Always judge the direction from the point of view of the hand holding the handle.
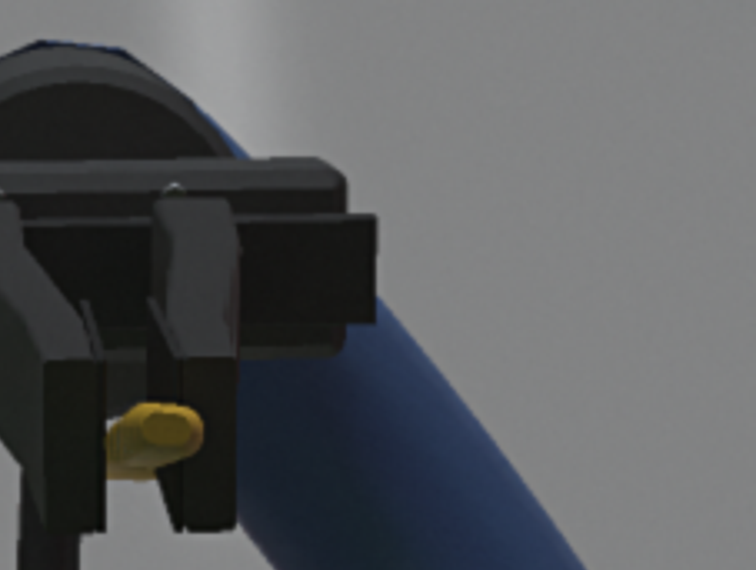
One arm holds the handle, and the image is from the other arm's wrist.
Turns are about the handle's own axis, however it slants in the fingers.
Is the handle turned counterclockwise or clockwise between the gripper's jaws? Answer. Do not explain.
Counterclockwise
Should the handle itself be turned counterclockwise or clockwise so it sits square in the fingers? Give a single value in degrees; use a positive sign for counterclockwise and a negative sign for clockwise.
-6
